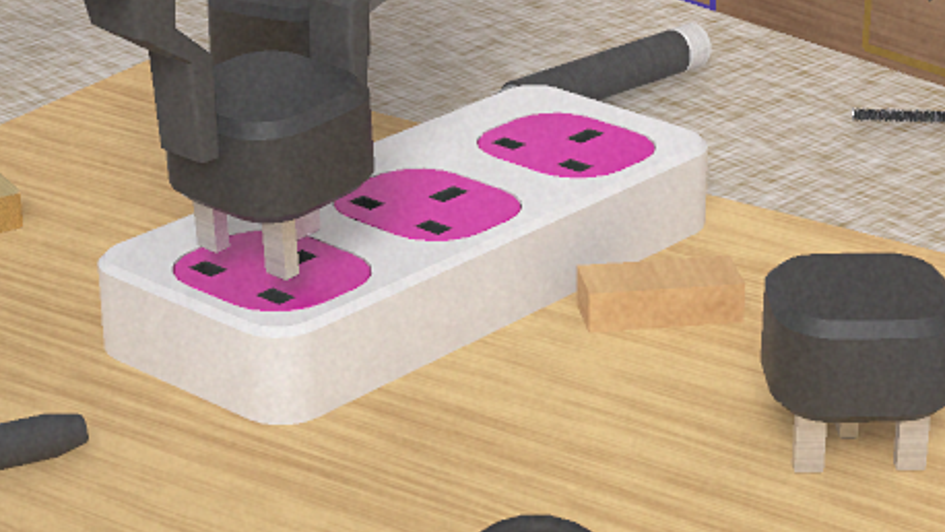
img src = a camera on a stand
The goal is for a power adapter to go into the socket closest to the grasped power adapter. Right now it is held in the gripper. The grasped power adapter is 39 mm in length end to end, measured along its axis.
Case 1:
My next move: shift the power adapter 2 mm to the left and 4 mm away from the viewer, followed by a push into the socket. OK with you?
Not yet. Tilt the power adapter's top 2 degrees to the right and 2 degrees away from the viewer, pivoting on its bottom. Then make that move, and push it straight in.
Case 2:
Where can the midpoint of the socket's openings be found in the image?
(272, 269)
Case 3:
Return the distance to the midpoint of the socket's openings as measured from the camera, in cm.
59.6 cm
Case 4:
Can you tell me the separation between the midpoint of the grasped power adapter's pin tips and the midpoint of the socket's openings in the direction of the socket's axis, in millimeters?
7
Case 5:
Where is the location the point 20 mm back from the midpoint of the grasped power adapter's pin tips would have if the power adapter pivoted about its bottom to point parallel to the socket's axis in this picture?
(274, 163)
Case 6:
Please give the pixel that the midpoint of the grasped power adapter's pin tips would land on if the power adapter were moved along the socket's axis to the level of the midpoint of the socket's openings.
(279, 276)
